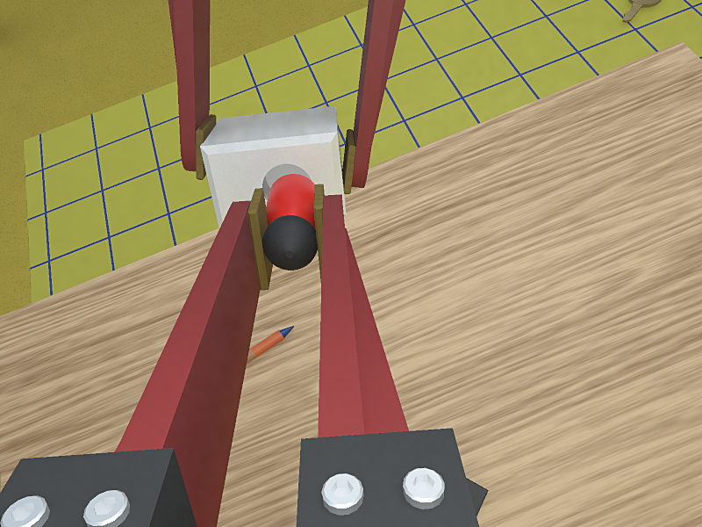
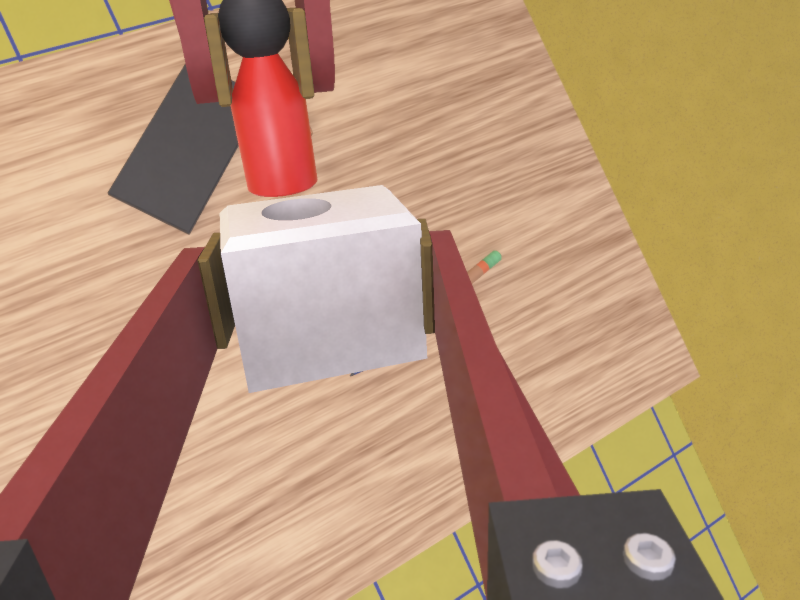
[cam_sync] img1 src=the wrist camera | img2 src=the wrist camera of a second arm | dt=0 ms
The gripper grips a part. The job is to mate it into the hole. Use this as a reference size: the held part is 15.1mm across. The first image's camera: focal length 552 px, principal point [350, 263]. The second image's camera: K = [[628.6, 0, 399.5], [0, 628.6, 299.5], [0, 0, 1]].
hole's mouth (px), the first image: [287, 188]
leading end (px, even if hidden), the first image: [294, 198]
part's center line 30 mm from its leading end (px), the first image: [291, 238]
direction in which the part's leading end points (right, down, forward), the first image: [-0.07, -0.44, 0.90]
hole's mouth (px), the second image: [296, 208]
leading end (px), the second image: [283, 185]
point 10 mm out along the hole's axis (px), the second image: [290, 163]
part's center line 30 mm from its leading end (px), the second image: [257, 37]
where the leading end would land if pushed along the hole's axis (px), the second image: [286, 208]
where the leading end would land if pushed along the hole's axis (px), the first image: [295, 191]
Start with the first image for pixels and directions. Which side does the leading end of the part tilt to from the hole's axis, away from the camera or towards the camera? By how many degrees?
away, 3 degrees
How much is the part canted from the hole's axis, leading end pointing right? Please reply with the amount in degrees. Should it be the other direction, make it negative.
-1
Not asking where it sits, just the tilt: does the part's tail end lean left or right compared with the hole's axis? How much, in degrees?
right, 1 degree
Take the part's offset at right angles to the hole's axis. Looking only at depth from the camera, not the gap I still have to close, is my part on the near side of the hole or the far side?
It's on the far side.
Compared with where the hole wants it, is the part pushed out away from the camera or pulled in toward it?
Pushed out
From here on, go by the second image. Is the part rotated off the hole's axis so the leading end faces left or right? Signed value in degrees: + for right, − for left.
+2
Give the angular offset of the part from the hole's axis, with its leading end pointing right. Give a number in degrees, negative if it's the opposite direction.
+2
